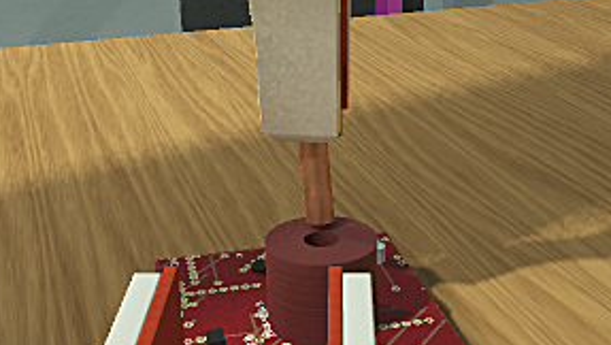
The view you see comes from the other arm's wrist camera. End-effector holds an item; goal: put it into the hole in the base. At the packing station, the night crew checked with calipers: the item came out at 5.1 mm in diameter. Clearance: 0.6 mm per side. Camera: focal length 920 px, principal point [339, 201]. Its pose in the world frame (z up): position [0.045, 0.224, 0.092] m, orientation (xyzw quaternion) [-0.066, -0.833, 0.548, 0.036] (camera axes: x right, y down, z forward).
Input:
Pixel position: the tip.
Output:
[320, 224]
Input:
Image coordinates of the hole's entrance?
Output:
[321, 239]
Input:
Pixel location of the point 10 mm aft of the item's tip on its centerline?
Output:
[315, 169]
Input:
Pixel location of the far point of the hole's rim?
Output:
[321, 231]
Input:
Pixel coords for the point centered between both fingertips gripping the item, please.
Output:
[307, 119]
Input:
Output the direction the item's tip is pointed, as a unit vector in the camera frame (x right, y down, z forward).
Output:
[0.08, 0.96, 0.28]
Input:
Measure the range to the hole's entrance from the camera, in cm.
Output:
15.9 cm
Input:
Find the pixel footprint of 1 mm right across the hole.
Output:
5.8
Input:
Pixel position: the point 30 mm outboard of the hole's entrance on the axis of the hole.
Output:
[317, 69]
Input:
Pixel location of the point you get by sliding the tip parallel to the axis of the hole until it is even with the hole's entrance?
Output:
[320, 226]
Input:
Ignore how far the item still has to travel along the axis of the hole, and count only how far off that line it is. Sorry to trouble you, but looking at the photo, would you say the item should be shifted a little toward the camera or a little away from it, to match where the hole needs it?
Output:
toward
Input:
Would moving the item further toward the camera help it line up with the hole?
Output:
Yes
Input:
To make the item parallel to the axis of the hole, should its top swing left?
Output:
no
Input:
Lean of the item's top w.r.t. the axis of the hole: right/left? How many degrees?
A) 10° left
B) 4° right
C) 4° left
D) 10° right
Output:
C
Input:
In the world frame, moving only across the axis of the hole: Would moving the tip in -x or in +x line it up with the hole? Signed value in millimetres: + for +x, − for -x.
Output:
1
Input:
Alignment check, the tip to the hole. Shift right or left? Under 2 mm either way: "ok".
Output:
ok
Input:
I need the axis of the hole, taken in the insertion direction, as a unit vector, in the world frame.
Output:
[0.00, 0.00, -1.00]
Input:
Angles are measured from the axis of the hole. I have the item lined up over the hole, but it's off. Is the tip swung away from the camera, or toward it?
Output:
Toward the camera.
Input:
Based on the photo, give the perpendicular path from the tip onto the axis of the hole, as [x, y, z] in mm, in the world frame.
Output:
[0.5, 5.1, 0.0]
